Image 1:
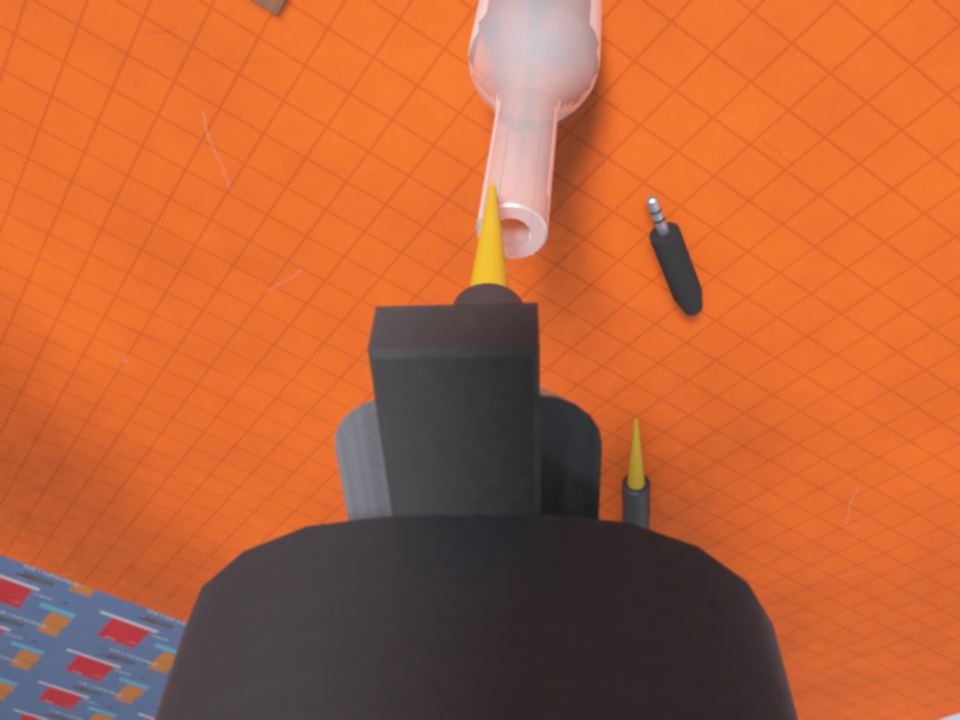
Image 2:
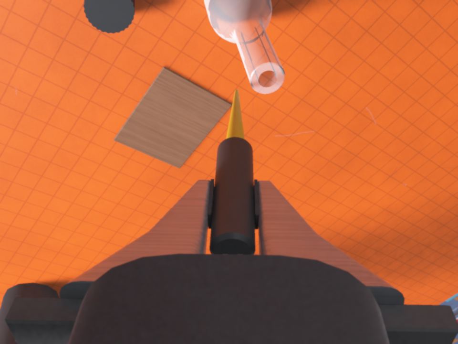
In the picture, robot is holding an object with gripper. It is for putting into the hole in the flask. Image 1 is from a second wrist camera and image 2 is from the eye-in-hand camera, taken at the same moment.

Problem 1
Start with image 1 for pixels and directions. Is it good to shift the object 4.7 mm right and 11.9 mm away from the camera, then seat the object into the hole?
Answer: No. Tilt the object's back end 3.5 degrees left and 10.8 degrees away from the camera, pivoting on its tip. Then make that move, and slide it straight in.
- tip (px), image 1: [492, 187]
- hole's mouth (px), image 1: [511, 233]
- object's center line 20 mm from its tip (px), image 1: [490, 244]
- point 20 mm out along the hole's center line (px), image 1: [502, 305]
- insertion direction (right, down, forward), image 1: [0.11, -0.74, 0.67]
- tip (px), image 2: [236, 91]
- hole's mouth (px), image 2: [267, 79]
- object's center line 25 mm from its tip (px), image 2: [235, 125]
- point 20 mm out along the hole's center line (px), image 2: [279, 108]
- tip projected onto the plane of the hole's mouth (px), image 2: [235, 88]
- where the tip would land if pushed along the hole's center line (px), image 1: [493, 180]
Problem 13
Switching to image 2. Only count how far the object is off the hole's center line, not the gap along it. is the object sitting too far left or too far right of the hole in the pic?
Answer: too far left
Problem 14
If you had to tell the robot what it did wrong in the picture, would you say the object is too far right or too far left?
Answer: I'd say it's too far left.
